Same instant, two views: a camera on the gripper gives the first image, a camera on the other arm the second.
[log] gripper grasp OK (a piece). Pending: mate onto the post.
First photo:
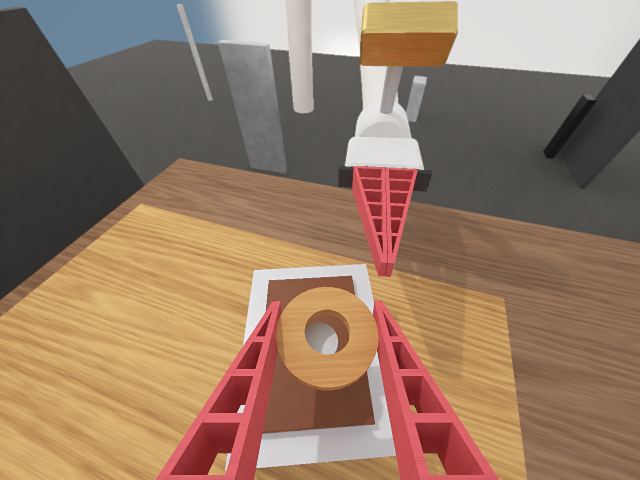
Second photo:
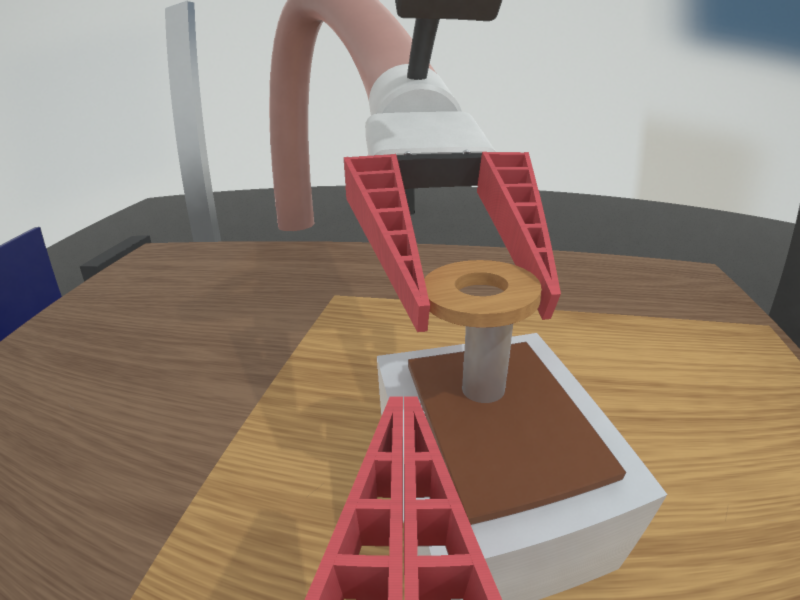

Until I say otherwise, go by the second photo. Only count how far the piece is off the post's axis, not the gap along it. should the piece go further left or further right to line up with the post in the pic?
further right
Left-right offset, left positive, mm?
4.3 mm
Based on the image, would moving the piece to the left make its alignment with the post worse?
Yes
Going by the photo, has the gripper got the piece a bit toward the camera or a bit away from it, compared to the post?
A bit toward the camera, 1.6 mm.
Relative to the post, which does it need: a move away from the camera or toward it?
away
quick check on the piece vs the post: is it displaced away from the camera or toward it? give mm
toward the camera, 1.6 mm
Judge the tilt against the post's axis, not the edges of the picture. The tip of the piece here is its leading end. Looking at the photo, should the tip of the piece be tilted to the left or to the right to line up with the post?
To the left.
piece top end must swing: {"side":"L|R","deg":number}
{"side":"R","deg":2.1}
